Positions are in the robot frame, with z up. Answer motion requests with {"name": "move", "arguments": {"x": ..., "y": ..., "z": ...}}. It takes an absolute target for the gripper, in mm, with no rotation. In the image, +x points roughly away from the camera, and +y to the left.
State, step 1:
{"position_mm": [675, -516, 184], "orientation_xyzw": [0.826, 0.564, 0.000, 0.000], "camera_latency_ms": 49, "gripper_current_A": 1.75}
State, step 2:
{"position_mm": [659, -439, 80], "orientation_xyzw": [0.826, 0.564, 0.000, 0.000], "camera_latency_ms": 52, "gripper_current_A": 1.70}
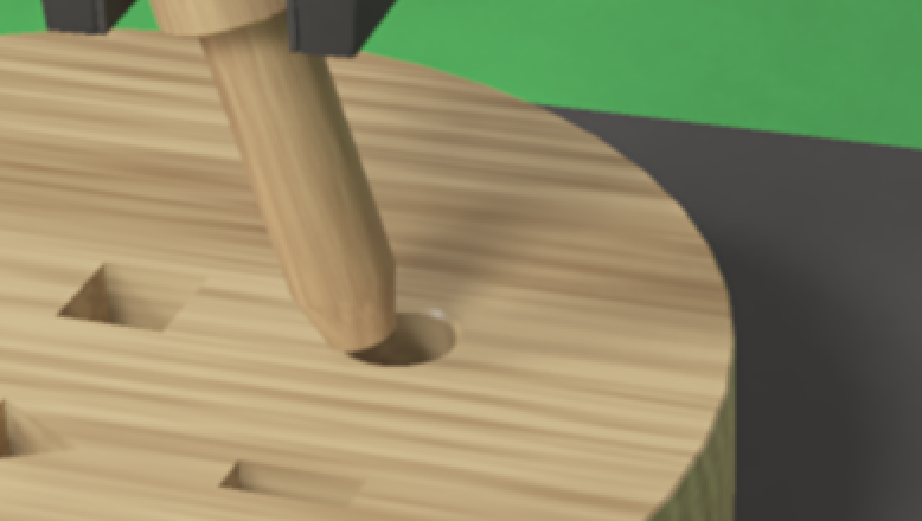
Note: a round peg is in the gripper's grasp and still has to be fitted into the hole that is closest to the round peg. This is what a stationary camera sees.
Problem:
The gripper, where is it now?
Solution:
[659, -439, 80]
